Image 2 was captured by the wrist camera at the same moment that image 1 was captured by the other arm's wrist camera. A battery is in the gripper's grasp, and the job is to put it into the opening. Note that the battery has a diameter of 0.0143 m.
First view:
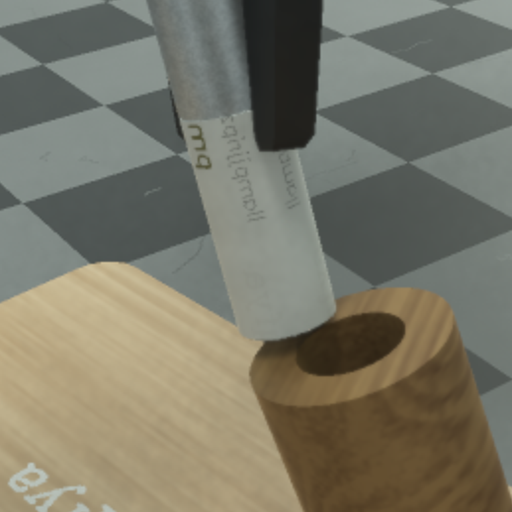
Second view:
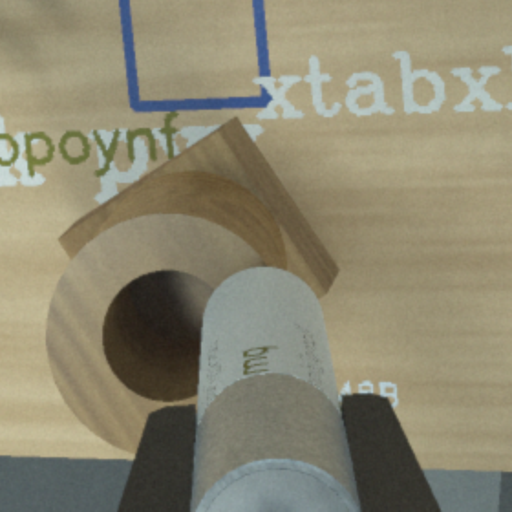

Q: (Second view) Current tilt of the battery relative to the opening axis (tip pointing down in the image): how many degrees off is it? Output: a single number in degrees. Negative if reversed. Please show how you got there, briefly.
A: Tip at (263, 324)
30 mm back along its center line: (270, 436)
If it were straight, that would be at (259, 396)
The difference has a component of 40.7 px down in the image
At about 10.55 px/mm, that's 40.7 / 10.55 = 3.9 mm
Its tail end leans asin(3.9 / 30) = 7° that way, so its tip points up in the image
Final answer: -7

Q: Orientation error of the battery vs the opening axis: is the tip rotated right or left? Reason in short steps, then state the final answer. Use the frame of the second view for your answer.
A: Tip at (263, 324)
30 mm back along its center line: (270, 436)
If it were straight, that would be at (259, 396)
The difference has a component of 10.7 px right
At about 10.47 px/mm, that's 10.7 / 10.47 = 1.0 mm
Its tail end leans asin(1.0 / 30) = 2° that way, so its tip points left
Final answer: Left

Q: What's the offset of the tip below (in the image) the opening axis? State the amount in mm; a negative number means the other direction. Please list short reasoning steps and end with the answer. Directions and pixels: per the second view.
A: Tip at (263, 324), opening at (167, 335)
Gap along the axis ≈ 2.0 mm
Pushed straight in, it lands at (263, 320)
Its miss has a component of 15.5 px up in the image
Scale that way ≈ 8.42 px/mm
Offset = 15.5 / 8.42 = 1.8 mm
Final answer: -1.8

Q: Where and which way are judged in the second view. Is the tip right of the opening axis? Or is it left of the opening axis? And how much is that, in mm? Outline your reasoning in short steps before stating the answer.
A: Tip at (263, 324), opening at (167, 335)
Gap along the axis ≈ 2.0 mm
Pushed straight in, it lands at (263, 320)
Its miss has a component of 96.1 px right
Scale that way ≈ 8.36 px/mm
Offset = 96.1 / 8.36 = 11.5 mm
Final answer: Right, 11.5 mm
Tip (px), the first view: (288, 320)
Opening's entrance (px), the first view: (350, 343)
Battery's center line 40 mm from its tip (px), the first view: (215, 47)
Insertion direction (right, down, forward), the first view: [0.30, 0.86, 0.42]
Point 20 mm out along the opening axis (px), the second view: (151, 381)
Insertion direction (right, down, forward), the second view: [0.02, 0.03, 1.00]
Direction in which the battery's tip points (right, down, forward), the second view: [-0.01, -0.10, 0.99]
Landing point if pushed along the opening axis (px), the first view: (292, 332)

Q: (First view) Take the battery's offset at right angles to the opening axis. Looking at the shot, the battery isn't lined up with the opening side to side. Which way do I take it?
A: Right

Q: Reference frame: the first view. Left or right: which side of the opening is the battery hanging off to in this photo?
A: left
